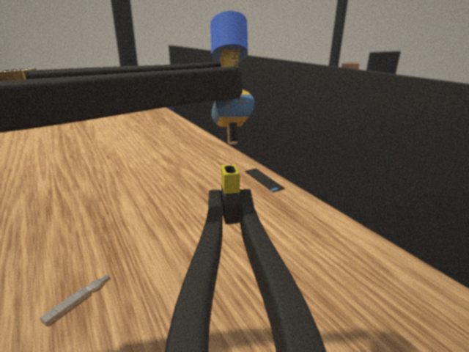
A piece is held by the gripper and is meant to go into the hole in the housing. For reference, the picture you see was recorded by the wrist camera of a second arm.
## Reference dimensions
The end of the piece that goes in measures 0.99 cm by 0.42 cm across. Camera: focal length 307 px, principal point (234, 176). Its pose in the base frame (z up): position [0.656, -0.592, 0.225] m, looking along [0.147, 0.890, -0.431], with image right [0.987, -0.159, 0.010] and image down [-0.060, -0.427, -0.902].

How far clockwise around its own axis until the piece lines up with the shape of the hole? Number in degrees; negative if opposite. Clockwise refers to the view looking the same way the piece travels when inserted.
0
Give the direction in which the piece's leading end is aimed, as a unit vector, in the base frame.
[-0.03, -0.46, -0.89]
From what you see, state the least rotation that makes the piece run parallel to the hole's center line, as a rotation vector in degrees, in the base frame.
[25, -2, 0]
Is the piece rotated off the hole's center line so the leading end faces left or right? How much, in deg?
2 degrees right
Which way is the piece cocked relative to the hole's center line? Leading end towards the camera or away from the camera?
Towards
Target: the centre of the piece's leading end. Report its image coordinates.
(232, 142)
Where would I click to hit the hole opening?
(230, 169)
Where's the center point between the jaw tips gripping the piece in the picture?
(234, 77)
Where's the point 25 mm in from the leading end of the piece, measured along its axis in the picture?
(231, 94)
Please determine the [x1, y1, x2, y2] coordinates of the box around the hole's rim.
[224, 165, 236, 173]
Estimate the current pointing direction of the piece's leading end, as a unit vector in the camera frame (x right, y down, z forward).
[0.04, 1.00, -0.03]
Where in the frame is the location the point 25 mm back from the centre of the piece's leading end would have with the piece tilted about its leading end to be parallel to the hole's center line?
(232, 92)
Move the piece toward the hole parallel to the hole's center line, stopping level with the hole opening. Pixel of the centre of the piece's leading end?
(232, 169)
